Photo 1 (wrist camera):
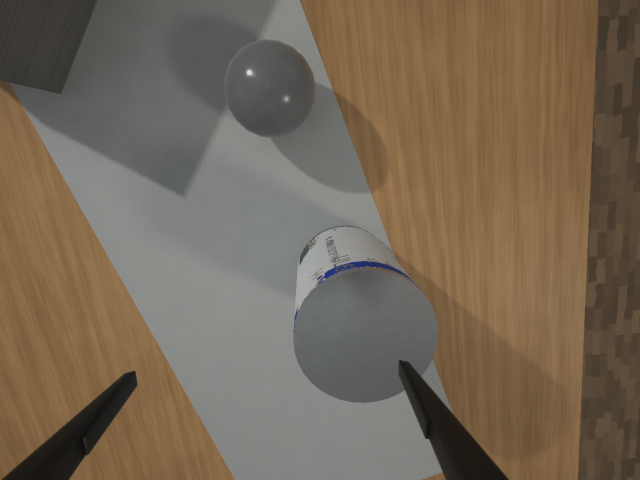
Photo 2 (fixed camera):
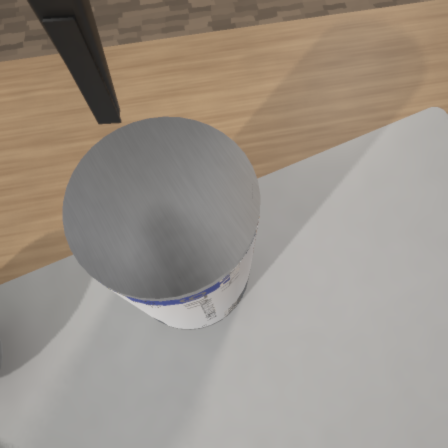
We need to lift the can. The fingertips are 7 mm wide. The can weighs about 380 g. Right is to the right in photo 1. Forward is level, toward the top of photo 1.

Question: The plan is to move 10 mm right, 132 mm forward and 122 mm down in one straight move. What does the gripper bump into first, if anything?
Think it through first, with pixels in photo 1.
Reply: Path of the gripper's tip: (269, 372) to (295, 74)
Height above the table: 148 mm to 27 mm
Nothing is in the way.
Answer: Nothing

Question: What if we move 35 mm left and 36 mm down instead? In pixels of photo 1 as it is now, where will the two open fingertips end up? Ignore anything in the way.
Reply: (95, 335) and (310, 327)

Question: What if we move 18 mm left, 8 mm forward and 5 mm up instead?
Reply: (79, 367) and (355, 356)

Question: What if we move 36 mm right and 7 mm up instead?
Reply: (224, 386) and (493, 375)

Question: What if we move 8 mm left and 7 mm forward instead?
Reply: (113, 362) and (379, 352)

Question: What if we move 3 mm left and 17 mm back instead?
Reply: (134, 415) and (389, 403)

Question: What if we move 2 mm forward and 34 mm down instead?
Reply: (167, 331) and (381, 323)

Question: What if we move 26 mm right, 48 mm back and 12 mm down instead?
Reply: (217, 453) and (441, 442)

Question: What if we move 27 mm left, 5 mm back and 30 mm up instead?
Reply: (13, 448) and (339, 432)
